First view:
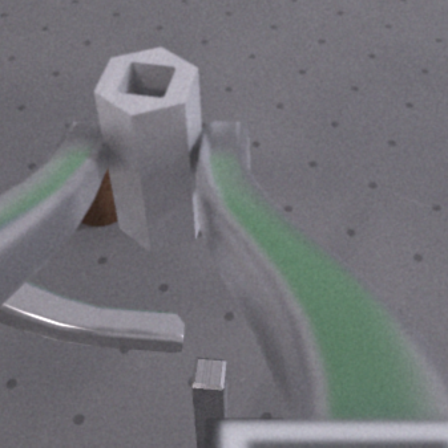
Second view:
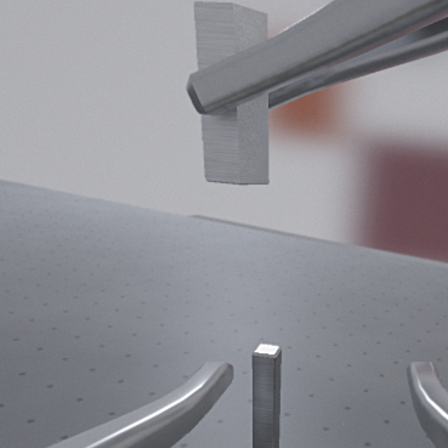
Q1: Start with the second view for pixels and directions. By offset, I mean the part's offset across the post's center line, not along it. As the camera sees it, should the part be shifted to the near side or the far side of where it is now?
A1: the far side
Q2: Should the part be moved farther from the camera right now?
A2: Yes
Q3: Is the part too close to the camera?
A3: Yes.
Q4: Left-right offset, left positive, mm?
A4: 6.9 mm
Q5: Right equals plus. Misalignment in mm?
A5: -6.9 mm
